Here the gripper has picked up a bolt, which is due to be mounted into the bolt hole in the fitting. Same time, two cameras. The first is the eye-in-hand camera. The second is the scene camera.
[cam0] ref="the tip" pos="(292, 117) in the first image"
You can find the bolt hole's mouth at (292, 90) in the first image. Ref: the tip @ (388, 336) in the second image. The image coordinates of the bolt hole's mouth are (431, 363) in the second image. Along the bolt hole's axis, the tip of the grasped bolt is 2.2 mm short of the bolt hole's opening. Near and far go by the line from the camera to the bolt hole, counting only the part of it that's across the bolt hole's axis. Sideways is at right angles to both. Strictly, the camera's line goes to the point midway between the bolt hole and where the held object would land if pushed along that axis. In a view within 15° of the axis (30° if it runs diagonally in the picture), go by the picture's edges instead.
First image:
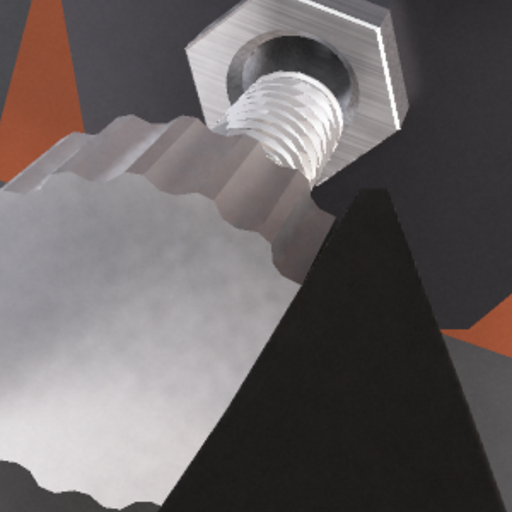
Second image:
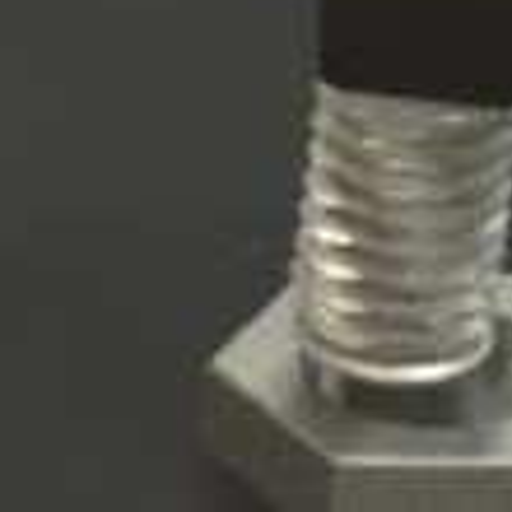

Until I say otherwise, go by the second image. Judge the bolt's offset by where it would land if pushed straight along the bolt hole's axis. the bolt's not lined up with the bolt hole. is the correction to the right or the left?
to the right

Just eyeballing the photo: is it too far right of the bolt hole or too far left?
It's too far left.

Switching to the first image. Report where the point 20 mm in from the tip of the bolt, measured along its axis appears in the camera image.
(241, 187)

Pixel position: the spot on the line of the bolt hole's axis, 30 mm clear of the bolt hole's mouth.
(211, 208)

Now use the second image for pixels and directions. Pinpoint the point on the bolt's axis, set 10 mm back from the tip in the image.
(404, 219)

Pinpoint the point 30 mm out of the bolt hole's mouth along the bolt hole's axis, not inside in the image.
(458, 8)

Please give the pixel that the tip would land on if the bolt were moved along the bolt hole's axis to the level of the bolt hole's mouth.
(386, 362)

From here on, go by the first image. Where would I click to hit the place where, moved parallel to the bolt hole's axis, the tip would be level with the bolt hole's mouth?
(297, 110)
